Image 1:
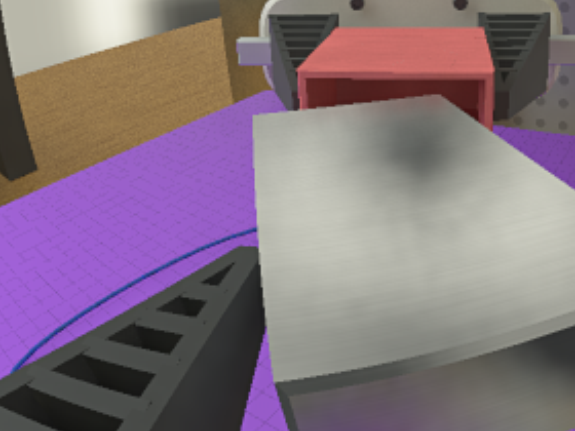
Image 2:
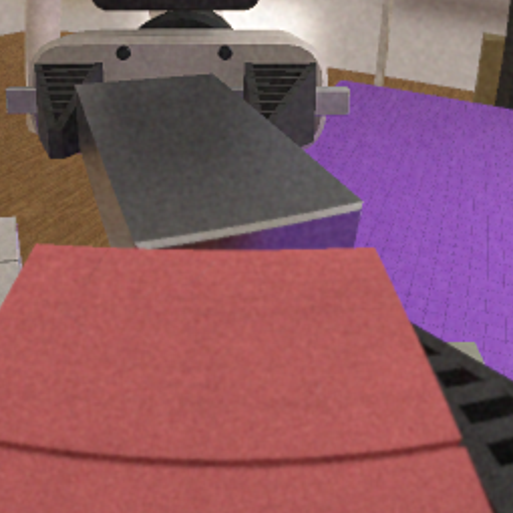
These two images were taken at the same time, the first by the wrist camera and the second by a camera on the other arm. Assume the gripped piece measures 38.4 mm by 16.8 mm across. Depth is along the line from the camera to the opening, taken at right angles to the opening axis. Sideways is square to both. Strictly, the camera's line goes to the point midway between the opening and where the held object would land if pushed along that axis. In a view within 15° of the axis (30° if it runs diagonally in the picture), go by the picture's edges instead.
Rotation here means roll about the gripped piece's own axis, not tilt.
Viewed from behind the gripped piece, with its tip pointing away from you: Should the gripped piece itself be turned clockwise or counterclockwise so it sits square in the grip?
Clockwise
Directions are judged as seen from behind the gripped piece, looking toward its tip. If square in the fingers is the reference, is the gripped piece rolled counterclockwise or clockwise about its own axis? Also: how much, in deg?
2° counterclockwise
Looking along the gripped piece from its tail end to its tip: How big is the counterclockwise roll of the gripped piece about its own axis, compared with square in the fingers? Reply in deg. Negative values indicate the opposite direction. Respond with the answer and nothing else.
2
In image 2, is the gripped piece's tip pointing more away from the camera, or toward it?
Toward
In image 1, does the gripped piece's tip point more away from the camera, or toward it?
Away
